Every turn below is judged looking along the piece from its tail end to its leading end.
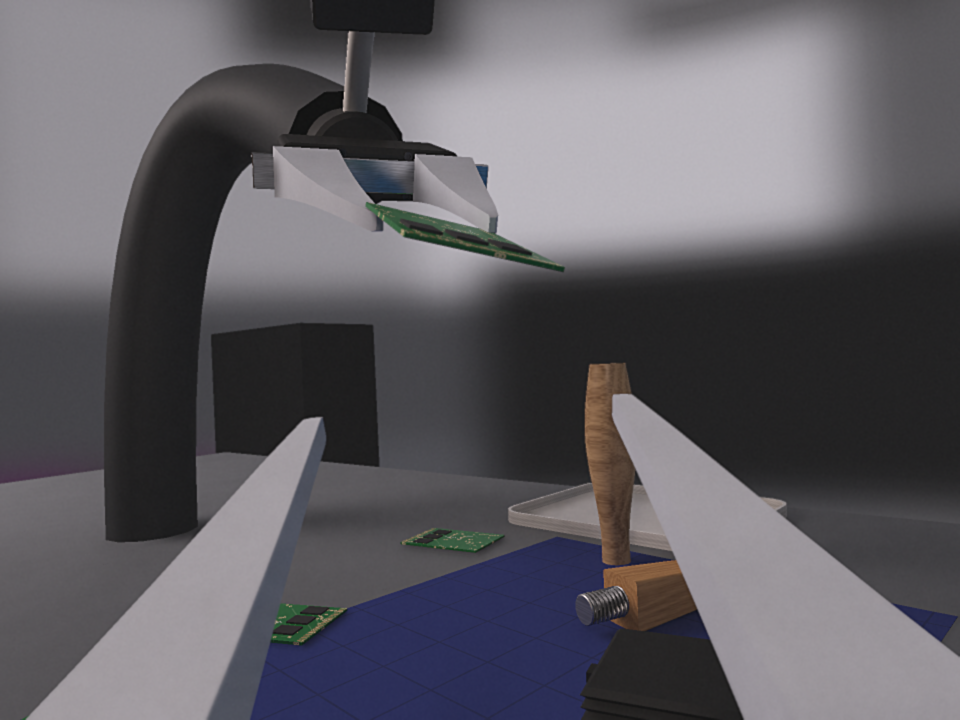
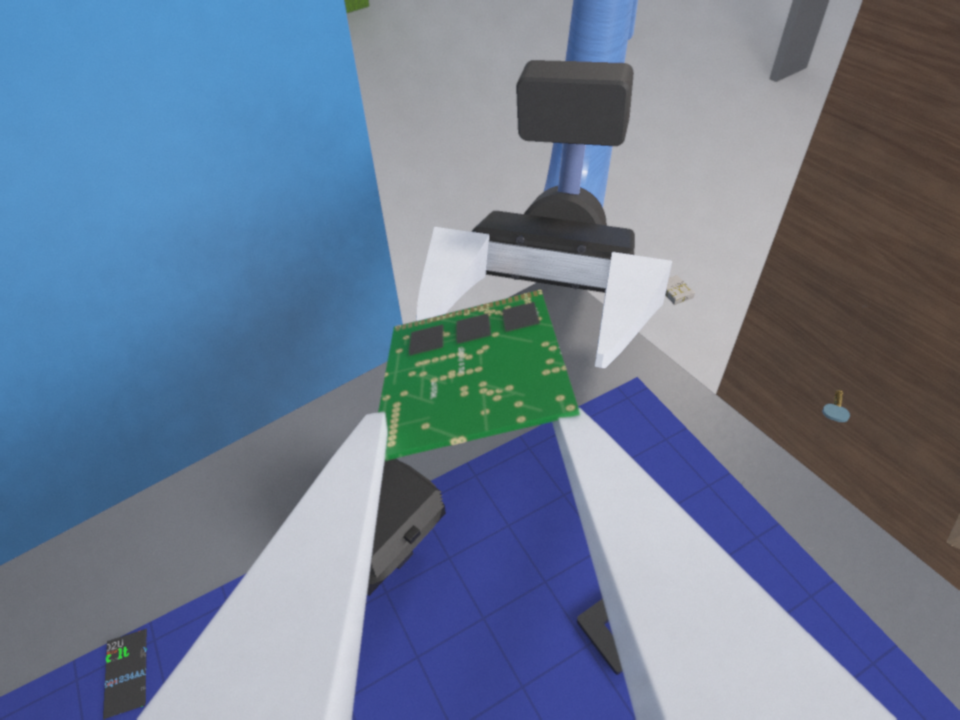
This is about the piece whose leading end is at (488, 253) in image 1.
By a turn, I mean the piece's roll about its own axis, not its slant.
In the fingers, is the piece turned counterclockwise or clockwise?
counterclockwise
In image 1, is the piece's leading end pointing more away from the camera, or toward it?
toward
